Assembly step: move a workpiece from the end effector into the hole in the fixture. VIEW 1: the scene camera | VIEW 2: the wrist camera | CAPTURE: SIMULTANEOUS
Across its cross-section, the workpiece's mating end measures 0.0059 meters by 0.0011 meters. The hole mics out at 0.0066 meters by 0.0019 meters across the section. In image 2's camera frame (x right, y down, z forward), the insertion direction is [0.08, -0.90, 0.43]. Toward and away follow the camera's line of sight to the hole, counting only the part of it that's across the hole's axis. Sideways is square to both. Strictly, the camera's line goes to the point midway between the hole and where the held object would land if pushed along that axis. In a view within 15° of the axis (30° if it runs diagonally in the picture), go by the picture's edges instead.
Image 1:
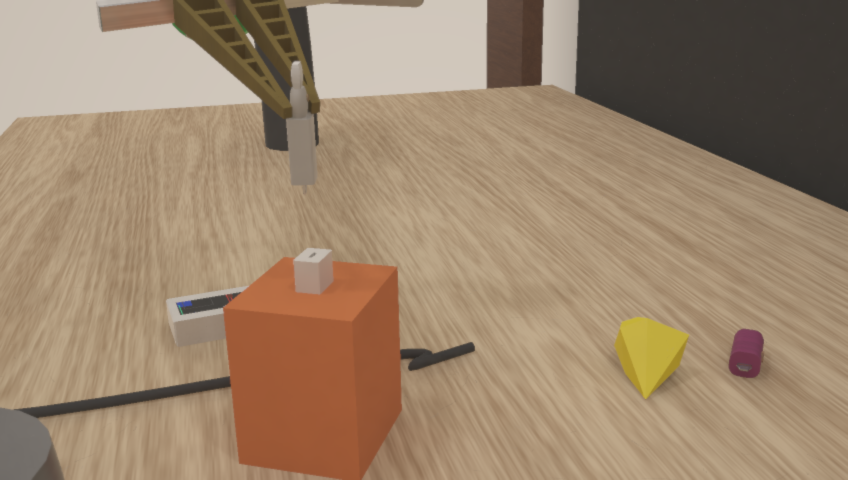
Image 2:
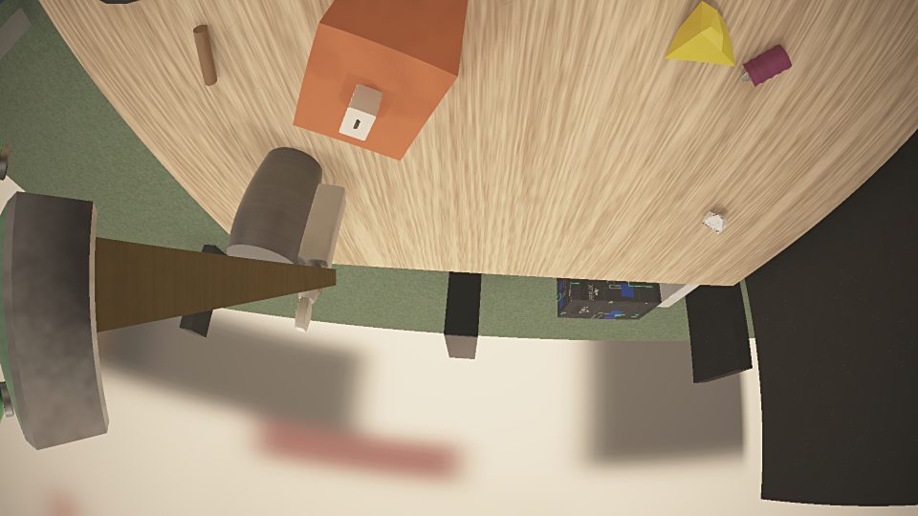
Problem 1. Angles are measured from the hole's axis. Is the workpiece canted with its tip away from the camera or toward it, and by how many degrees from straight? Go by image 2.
Tip toward the camera, 2°
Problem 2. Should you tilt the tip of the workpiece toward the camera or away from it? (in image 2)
away
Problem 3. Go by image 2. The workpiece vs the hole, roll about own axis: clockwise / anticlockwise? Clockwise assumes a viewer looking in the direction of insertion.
Anticlockwise
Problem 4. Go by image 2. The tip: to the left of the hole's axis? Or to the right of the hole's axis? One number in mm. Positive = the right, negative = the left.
-1
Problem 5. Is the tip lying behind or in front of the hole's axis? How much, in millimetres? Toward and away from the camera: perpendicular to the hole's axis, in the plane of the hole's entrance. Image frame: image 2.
Behind, 2 mm
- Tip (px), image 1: [305, 193]
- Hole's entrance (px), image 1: [312, 255]
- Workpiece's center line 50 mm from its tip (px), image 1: [297, 78]
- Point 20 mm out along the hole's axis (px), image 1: [310, 212]
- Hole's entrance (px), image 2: [356, 124]
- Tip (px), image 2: [336, 181]
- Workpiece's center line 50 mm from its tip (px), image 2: [304, 311]
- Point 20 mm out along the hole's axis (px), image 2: [345, 161]
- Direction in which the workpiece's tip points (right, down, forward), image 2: [0.08, -0.91, 0.40]
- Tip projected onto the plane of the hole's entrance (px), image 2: [353, 126]
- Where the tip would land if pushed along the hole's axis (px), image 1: [309, 256]
